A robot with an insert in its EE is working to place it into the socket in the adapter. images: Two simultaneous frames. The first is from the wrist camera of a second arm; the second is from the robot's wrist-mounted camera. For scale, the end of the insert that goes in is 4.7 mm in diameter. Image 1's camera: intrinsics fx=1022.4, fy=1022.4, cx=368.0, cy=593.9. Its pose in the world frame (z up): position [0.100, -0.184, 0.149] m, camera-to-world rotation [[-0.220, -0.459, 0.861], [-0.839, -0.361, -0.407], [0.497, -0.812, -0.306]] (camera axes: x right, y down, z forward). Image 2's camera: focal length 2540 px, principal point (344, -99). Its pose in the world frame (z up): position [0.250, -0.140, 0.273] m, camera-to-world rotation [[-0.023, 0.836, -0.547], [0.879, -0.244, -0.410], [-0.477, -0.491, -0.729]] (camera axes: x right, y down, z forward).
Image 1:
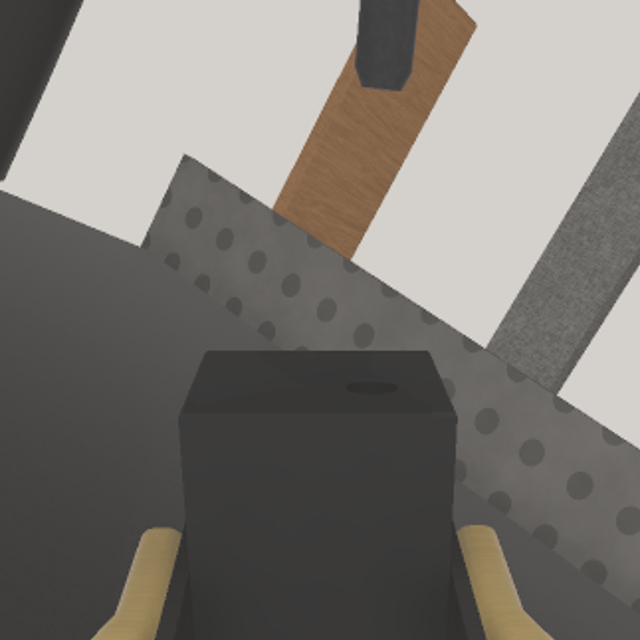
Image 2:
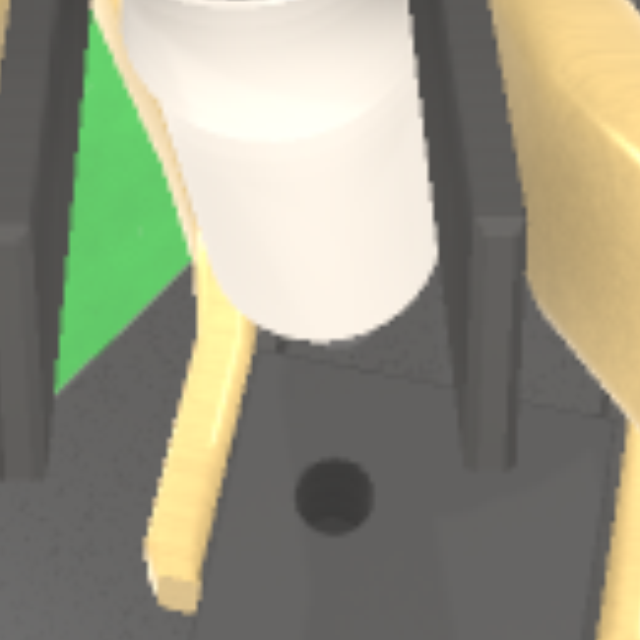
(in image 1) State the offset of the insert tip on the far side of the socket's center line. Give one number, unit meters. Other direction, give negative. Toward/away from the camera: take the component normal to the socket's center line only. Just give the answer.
-0.0018
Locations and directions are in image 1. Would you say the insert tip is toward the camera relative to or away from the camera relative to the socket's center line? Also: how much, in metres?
toward, 0.0018 m
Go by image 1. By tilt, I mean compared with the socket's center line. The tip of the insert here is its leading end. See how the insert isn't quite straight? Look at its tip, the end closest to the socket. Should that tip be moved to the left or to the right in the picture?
Right
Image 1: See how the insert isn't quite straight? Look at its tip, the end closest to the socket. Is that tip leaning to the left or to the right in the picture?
Left
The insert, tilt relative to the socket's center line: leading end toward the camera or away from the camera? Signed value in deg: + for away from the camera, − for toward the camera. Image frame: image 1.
-2
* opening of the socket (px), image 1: (371, 386)
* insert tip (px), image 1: (381, 89)
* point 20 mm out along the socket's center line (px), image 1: (374, 156)
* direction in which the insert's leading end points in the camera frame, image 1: [-0.10, 0.91, 0.41]
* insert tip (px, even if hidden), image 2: (341, 317)
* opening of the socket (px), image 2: (334, 495)
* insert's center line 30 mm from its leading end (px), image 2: (290, 71)
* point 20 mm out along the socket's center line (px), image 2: (340, 382)
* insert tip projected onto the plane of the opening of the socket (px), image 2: (333, 467)
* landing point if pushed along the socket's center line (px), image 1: (377, 391)
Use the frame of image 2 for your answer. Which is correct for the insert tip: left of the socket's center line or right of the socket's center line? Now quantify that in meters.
left, 0.0001 m
